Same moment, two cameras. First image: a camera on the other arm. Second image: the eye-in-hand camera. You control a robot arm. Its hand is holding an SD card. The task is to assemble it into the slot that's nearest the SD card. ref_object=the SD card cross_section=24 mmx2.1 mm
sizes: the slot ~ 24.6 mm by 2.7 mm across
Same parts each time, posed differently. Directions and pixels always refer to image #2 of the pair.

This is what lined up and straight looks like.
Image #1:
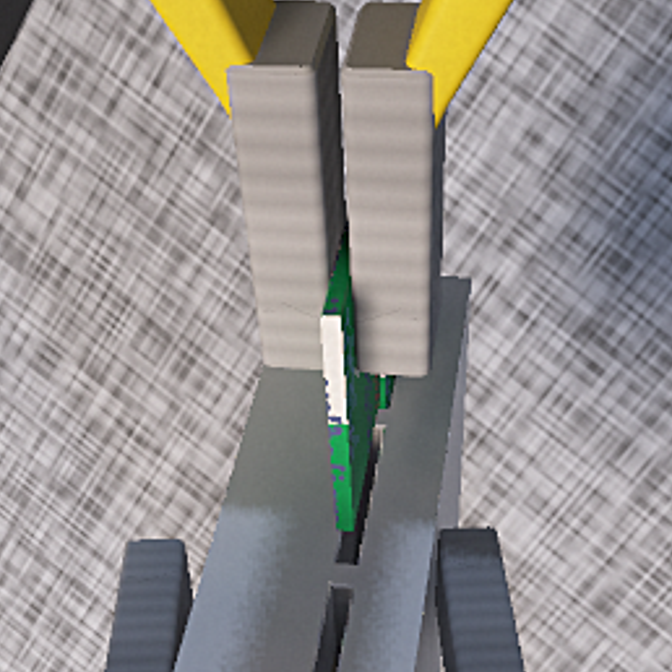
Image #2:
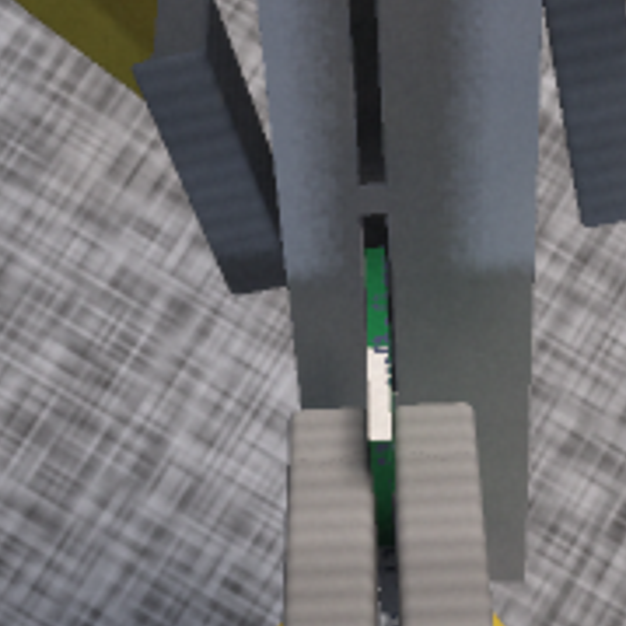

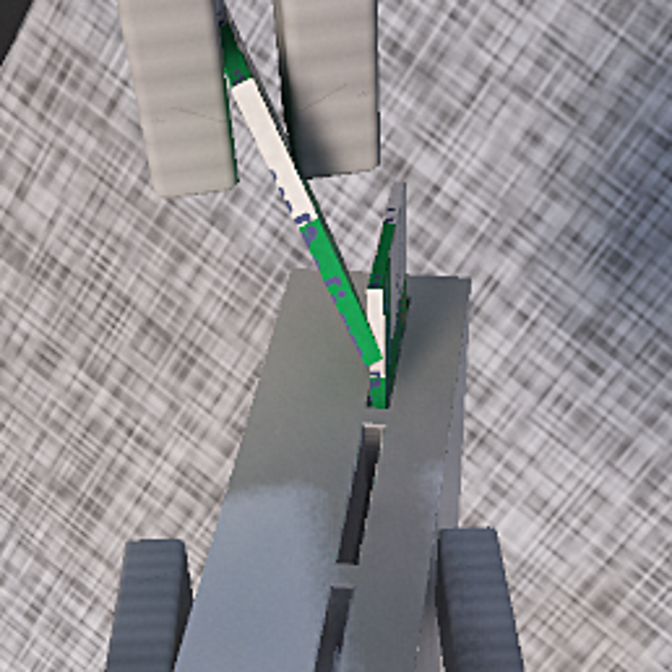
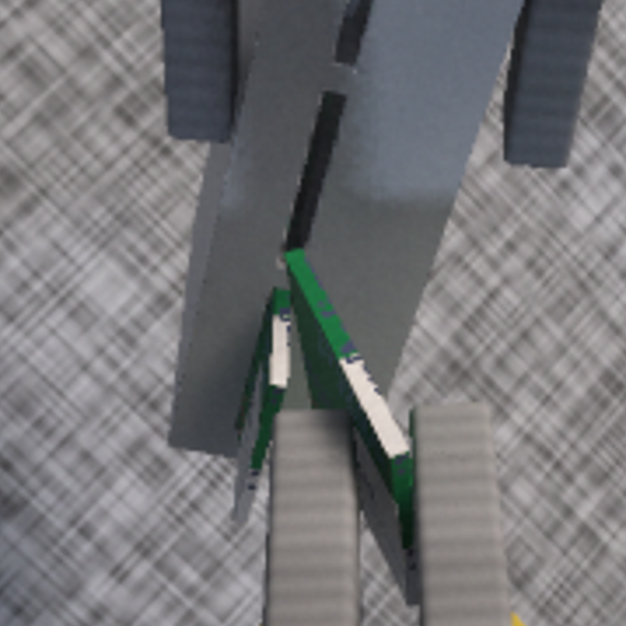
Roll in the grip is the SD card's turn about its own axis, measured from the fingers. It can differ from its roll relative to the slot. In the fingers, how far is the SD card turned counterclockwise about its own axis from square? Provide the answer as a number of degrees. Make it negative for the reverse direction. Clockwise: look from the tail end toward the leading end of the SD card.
3.0

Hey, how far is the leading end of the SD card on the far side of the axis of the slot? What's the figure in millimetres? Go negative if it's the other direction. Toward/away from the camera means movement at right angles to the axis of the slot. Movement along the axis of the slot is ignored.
2.1

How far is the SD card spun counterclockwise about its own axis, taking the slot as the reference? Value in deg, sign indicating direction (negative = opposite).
21.8
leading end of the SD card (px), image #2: (307, 333)
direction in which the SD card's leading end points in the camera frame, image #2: [-0.36, -0.73, 0.58]

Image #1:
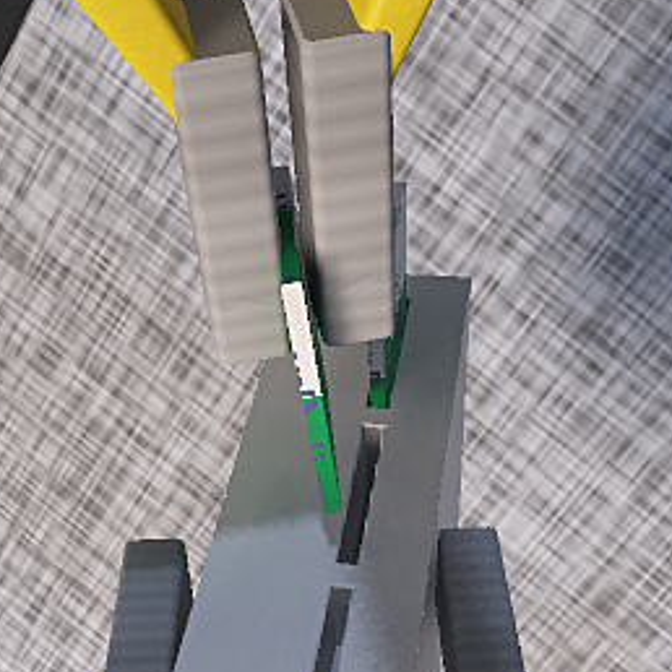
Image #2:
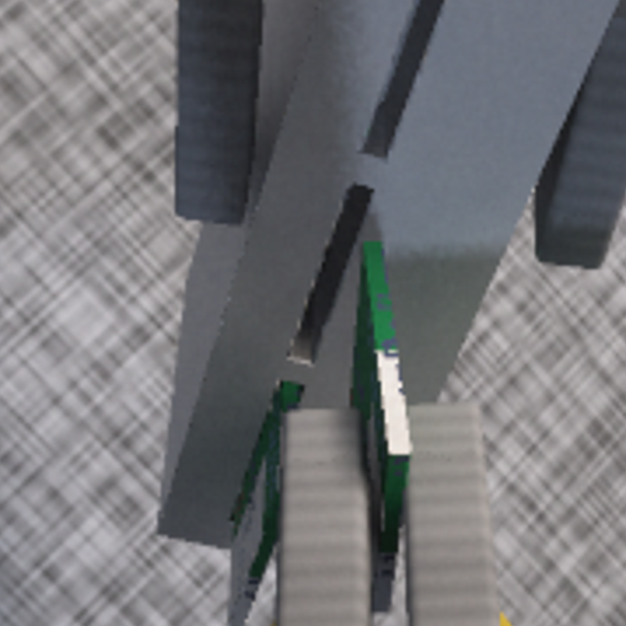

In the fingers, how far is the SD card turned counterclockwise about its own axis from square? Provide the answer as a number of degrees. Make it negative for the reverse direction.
-7.1

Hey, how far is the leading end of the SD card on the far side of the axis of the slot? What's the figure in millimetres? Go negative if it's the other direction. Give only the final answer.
2.0

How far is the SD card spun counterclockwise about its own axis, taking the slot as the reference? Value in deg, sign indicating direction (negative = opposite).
13.9
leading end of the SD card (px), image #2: (364, 326)
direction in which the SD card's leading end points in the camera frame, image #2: [-0.10, -0.78, 0.62]

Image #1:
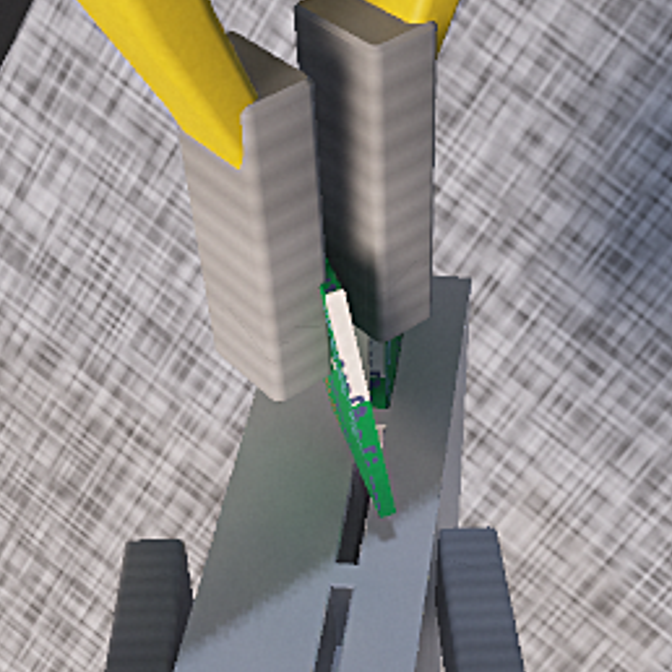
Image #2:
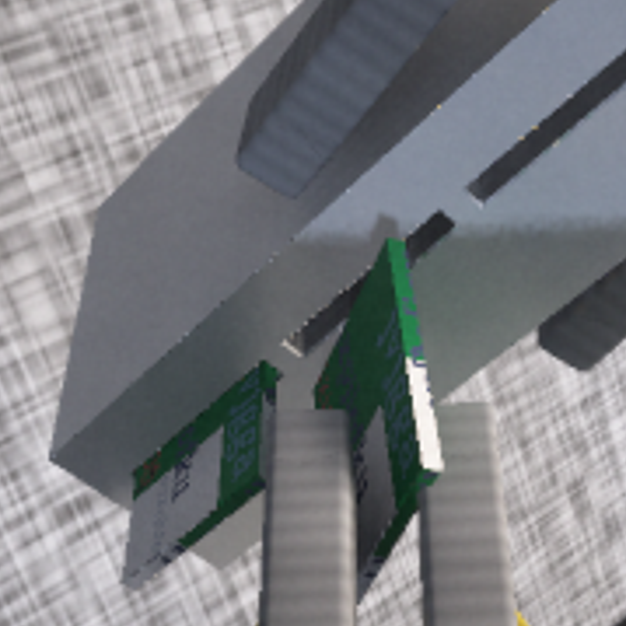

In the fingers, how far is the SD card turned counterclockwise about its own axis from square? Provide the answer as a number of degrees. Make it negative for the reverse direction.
-23.5

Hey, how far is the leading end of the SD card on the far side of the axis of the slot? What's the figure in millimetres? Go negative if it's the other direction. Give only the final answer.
1.2

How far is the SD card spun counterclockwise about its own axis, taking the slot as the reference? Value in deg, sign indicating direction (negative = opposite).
24.5
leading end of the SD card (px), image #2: (356, 317)
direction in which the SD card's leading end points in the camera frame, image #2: [-0.11, -0.82, 0.57]
